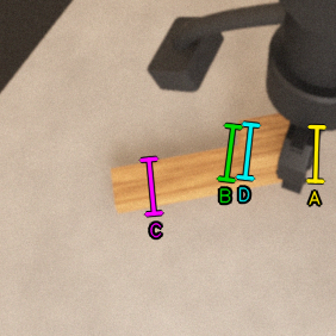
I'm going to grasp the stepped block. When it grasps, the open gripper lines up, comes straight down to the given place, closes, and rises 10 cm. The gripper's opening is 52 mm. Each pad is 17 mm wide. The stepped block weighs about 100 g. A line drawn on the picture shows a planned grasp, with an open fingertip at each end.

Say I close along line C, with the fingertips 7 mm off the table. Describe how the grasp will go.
It's held firmly, and lifts cleanly.
